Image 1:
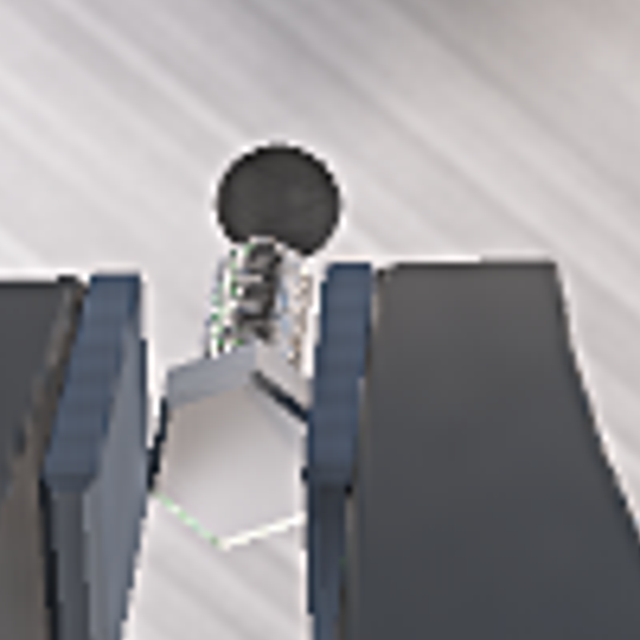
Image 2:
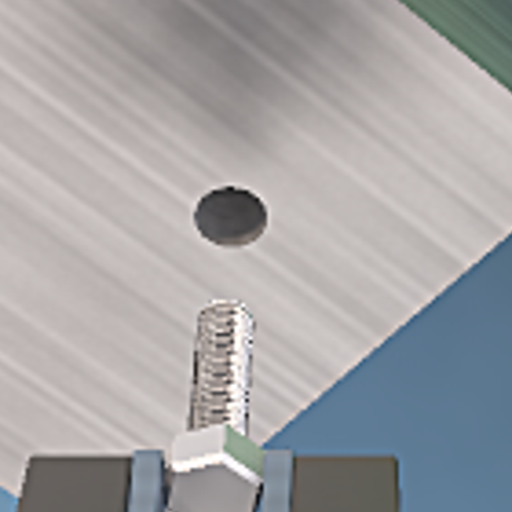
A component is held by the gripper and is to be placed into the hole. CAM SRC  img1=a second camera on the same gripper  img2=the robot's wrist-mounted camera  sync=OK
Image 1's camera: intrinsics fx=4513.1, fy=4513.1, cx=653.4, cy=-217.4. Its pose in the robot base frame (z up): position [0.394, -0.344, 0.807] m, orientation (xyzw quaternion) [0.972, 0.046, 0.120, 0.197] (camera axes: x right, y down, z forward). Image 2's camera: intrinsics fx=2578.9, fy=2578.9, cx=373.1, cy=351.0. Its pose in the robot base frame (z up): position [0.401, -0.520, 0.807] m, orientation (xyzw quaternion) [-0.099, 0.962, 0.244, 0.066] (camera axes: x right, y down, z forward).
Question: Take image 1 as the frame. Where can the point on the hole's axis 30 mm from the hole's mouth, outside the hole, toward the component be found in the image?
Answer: [235, 476]

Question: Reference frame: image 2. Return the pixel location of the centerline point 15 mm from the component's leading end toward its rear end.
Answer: [215, 457]

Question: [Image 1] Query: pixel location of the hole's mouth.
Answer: [278, 204]

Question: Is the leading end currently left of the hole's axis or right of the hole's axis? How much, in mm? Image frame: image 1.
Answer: left, 0.2 mm

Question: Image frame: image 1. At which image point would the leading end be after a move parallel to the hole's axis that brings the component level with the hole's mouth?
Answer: [277, 189]

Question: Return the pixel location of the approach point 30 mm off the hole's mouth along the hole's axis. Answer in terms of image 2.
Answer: [214, 481]

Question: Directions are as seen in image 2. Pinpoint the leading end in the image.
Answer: [225, 319]

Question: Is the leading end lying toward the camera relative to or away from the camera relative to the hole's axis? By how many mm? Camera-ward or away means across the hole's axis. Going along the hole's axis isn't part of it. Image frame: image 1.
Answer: toward, 0.7 mm

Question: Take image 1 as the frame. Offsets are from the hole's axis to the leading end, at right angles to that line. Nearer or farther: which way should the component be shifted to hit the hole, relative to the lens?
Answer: Farther

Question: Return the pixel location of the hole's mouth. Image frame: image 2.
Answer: [231, 217]

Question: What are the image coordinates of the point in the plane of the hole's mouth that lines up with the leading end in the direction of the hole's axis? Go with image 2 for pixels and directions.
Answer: [231, 225]

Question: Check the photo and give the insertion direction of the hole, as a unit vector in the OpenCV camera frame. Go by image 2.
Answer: [-0.01, -0.61, 0.79]

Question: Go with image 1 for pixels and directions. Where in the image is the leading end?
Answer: [261, 284]

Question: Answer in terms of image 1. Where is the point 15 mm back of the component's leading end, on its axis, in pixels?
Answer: [242, 422]

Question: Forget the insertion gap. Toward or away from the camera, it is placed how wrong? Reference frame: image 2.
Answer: Too far away from the camera
